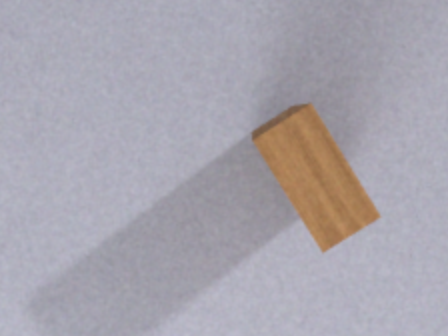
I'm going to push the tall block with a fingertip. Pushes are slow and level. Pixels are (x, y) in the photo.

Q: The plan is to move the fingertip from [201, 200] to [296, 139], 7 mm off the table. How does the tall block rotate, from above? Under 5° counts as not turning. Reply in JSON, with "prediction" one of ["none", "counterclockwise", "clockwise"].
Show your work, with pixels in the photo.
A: In the photo, it goes mostly right.
The center of mass is at [305, 167]. Projected to the push's height, it's at [297, 159].
The push's line passes above the center of mass.
Pushing right, above the center of mass, turns it clockwise.
Answer: {"prediction": "clockwise"}
